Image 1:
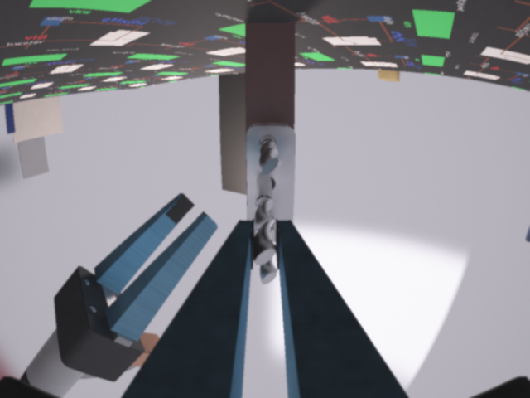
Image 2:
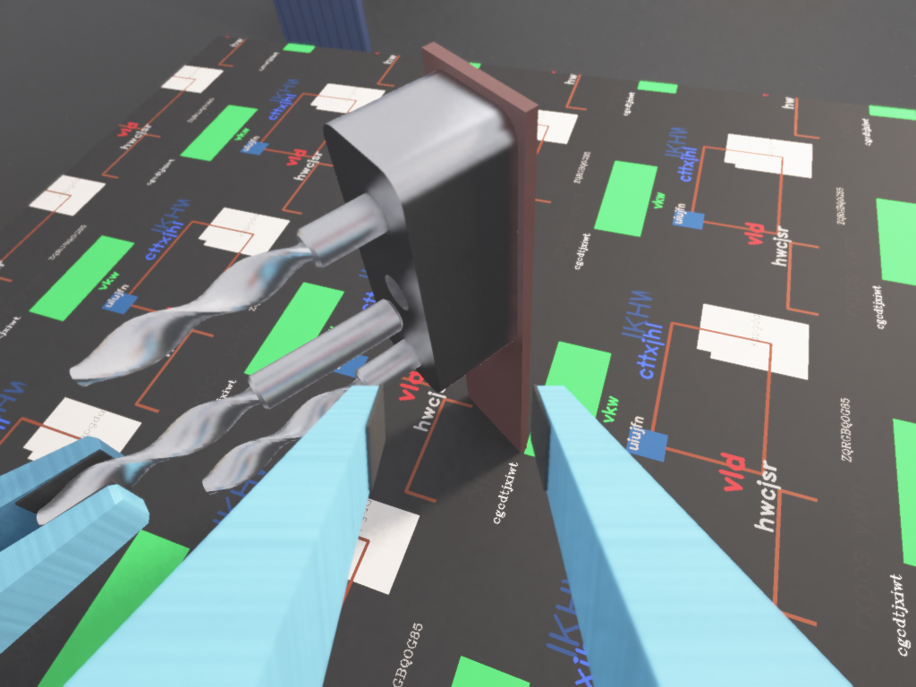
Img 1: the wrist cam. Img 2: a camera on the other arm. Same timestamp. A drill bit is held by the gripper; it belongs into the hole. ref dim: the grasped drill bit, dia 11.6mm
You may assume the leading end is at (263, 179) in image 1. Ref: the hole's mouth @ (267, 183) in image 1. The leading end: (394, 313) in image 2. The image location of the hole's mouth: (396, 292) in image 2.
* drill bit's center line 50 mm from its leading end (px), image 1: (264, 204)
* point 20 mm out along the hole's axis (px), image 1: (267, 191)
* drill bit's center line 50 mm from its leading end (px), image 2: (251, 396)
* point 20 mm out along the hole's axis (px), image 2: (343, 325)
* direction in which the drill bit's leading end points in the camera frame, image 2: [0.80, -0.51, 0.33]
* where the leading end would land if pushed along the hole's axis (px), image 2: (404, 307)
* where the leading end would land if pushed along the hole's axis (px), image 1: (263, 178)

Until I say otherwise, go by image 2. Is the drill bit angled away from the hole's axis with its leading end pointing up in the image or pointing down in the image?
down

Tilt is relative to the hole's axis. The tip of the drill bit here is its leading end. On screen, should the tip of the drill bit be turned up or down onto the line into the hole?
up

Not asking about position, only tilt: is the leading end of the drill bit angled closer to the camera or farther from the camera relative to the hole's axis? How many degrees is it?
farther, 1°

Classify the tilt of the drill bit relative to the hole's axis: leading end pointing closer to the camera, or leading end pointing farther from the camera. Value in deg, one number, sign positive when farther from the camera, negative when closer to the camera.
1
